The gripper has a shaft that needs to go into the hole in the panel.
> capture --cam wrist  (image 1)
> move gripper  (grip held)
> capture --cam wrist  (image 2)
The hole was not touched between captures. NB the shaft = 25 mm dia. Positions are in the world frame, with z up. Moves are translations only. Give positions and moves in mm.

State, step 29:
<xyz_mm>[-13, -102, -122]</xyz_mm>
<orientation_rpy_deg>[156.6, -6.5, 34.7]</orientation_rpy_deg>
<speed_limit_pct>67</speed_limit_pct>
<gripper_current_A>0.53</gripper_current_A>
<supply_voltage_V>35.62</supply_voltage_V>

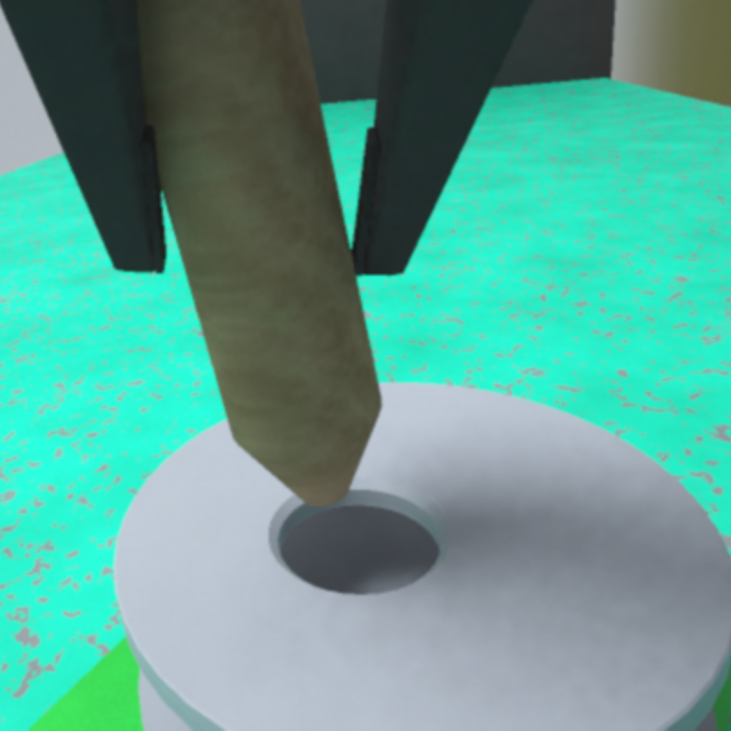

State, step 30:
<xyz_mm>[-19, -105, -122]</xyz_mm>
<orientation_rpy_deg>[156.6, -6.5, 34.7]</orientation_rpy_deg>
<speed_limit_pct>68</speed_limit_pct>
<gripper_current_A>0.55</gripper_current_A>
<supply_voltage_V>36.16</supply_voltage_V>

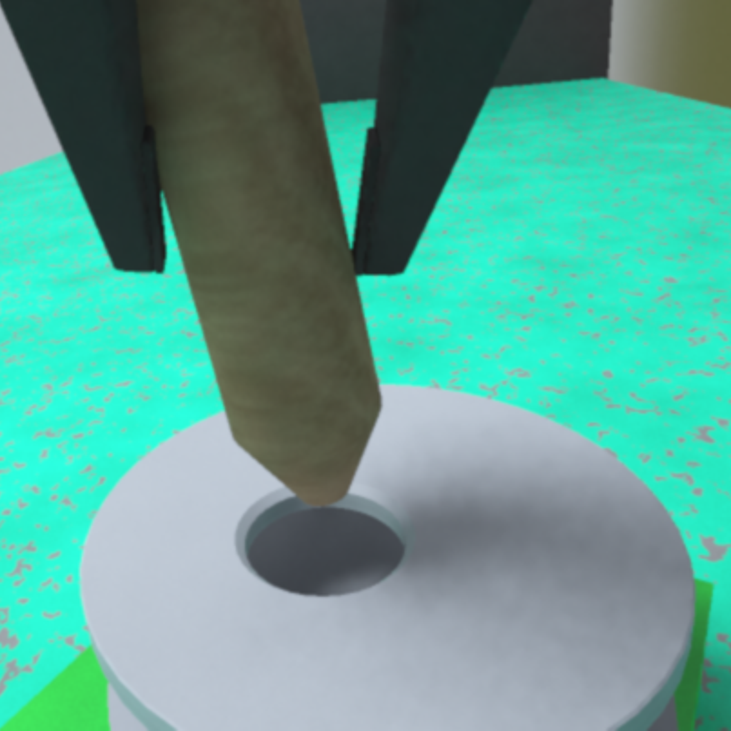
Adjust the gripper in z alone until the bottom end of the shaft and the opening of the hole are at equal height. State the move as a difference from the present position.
[0, 0, -16]

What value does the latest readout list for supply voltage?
36.16 V
